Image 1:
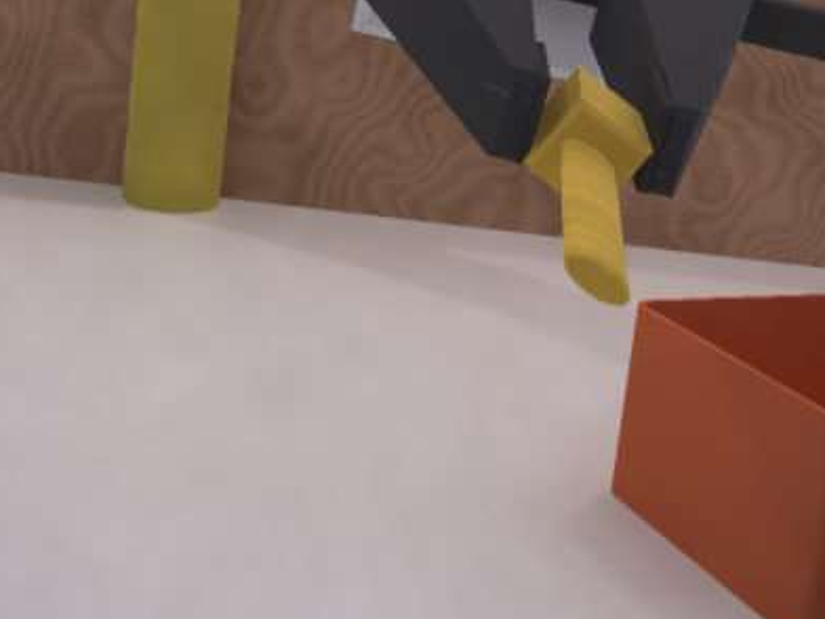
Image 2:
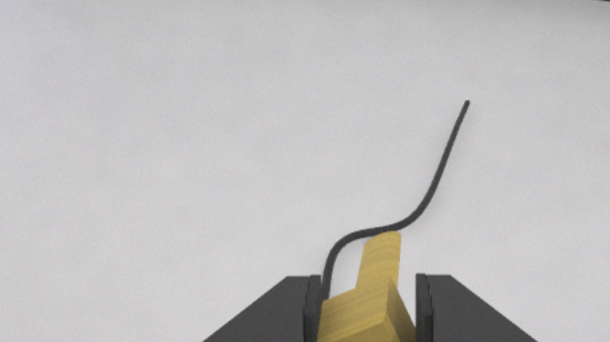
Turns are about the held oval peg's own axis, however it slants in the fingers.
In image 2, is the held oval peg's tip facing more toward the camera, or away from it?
Away
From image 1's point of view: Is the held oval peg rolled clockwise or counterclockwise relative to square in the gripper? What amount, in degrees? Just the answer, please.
24 degrees clockwise
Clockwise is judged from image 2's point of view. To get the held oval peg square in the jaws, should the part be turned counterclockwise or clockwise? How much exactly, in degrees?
24 degrees clockwise
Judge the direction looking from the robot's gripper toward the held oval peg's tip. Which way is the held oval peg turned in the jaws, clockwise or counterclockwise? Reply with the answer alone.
Counterclockwise
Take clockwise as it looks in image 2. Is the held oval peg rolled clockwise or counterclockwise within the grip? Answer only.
Counterclockwise
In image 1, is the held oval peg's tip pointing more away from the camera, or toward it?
Toward
